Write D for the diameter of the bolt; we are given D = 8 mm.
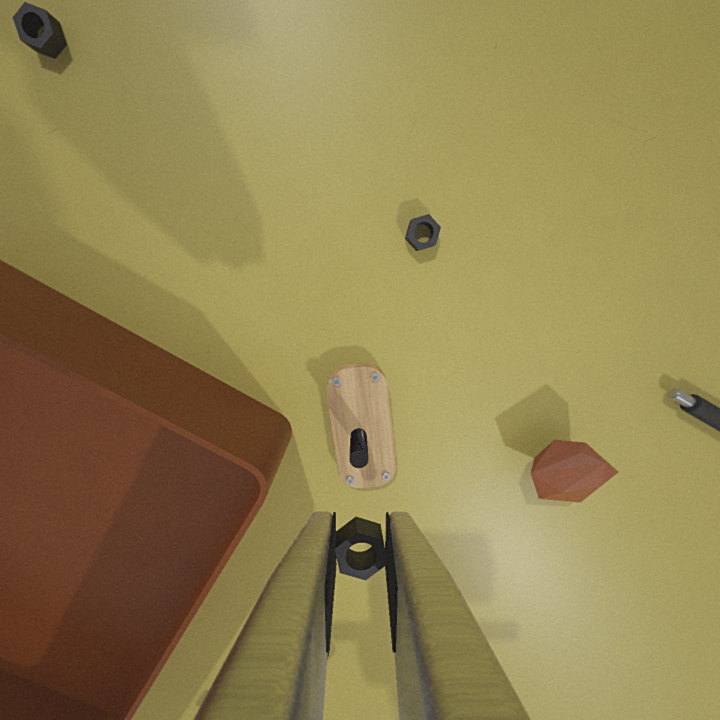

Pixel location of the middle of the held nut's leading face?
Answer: [359, 538]

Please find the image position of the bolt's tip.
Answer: [358, 460]

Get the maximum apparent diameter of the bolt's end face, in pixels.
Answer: 19 px

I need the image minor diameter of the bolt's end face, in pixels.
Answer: 17 px

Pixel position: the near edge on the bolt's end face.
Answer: [358, 451]

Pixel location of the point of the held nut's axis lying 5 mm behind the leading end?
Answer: [361, 551]

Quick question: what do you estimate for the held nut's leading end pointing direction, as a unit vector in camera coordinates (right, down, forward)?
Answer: [-0.05, -0.19, 0.98]

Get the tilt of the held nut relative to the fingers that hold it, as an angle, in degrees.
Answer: 3°

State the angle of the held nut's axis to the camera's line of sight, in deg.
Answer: 39°

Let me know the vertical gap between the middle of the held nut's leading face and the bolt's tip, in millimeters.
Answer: 44.3 mm

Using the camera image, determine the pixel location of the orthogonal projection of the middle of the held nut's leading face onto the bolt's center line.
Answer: [359, 538]

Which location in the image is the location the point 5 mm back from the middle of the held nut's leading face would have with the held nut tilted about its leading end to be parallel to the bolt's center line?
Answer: [360, 552]
